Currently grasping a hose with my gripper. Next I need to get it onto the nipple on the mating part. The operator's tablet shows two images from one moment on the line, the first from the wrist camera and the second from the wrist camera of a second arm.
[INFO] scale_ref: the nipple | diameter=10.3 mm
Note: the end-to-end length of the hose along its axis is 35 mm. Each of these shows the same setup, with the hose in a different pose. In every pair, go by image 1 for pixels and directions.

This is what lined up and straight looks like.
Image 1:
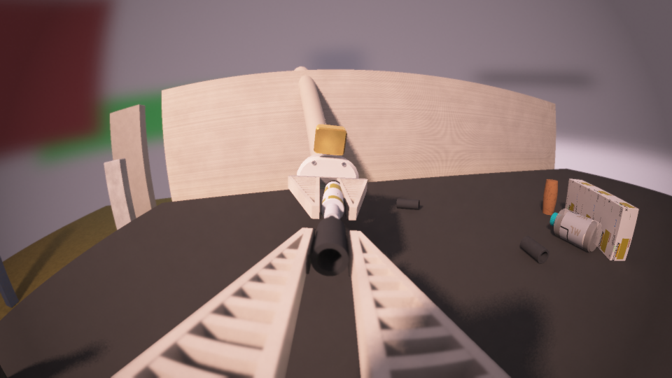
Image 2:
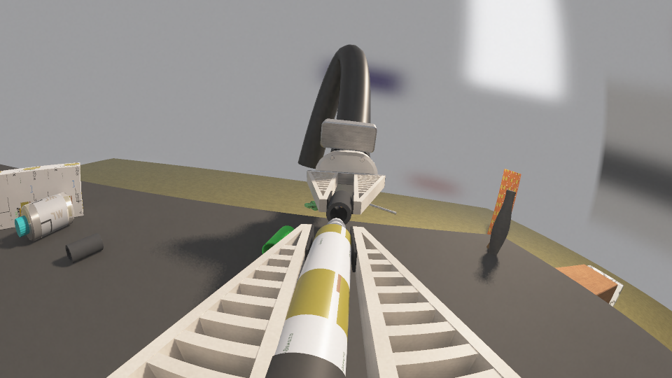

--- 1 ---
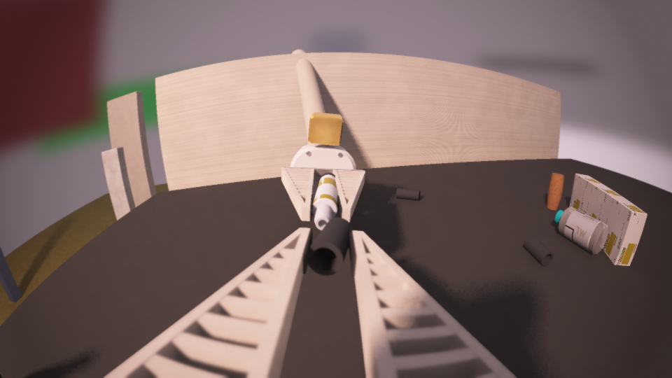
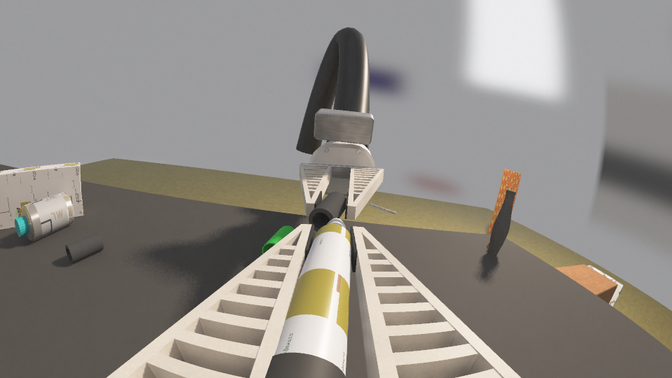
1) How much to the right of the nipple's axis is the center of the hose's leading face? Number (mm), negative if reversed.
9.2
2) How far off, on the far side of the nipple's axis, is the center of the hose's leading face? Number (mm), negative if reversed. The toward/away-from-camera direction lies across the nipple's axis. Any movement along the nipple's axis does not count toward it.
0.7
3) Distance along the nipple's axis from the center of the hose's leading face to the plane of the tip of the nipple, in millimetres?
6.8 mm
